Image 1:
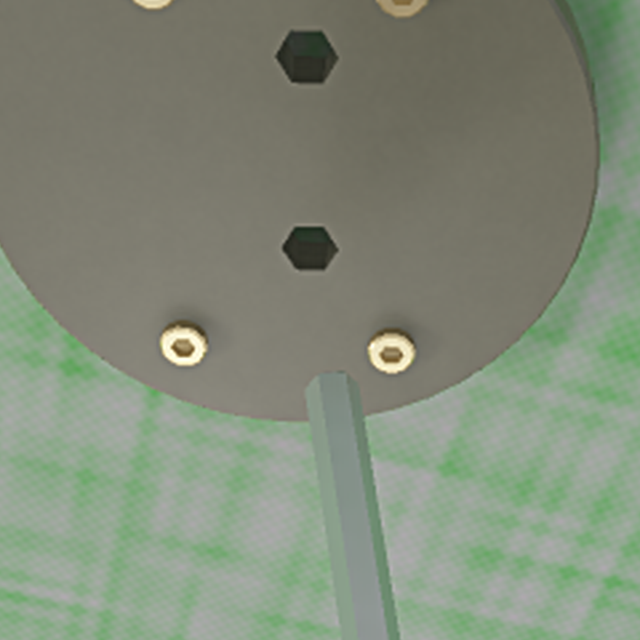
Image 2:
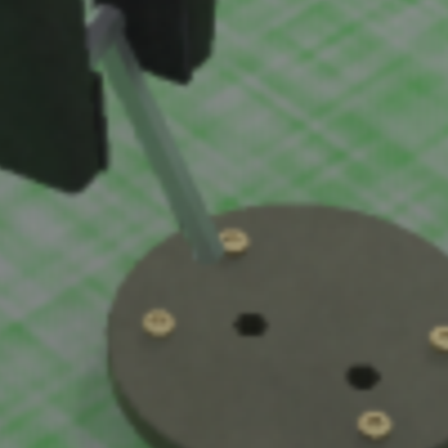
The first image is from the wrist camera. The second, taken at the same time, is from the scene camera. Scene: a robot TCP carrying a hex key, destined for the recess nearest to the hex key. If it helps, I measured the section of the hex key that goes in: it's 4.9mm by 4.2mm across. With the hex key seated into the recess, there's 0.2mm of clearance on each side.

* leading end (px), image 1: (331, 383)
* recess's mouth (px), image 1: (310, 248)
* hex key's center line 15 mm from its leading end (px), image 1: (353, 527)
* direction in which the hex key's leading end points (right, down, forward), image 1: [-0.14, -0.91, 0.40]
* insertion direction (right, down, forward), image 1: [0.03, -0.75, 0.66]
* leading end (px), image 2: (210, 255)
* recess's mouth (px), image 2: (250, 325)
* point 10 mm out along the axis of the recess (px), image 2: (251, 274)
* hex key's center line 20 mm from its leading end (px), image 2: (163, 155)
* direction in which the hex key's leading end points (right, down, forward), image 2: [0.38, 0.78, 0.50]
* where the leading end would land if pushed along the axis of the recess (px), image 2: (210, 321)
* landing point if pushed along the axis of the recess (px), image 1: (338, 297)

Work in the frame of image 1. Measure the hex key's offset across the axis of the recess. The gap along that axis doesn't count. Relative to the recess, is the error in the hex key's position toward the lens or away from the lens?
Away from the lens

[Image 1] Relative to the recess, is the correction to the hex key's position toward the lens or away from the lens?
Toward the lens

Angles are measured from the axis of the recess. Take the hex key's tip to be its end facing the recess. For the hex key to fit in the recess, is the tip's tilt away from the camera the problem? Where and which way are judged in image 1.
No

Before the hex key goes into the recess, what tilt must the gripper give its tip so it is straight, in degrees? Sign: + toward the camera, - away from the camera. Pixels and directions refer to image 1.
-16°

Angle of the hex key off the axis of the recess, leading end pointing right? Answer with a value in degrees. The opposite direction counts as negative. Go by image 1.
-12

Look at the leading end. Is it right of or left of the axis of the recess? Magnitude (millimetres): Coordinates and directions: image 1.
3.1 mm right

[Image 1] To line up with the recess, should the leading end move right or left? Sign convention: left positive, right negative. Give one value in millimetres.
3.1
